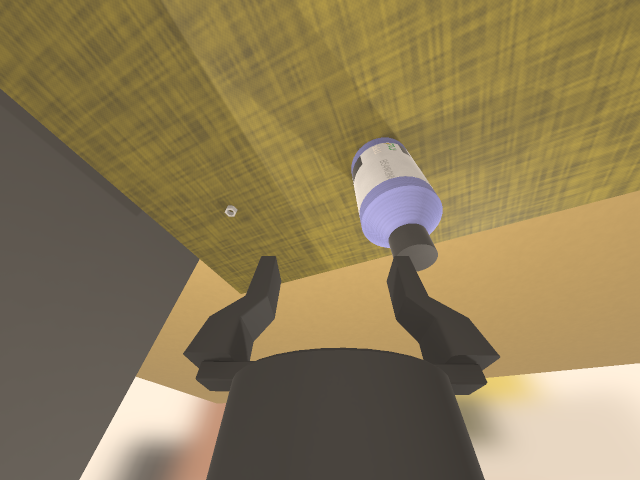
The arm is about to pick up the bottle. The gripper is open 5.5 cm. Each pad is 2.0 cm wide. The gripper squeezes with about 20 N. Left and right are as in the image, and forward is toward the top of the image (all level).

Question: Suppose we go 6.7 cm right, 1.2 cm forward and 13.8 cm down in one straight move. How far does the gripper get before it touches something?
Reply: About 7.2 cm
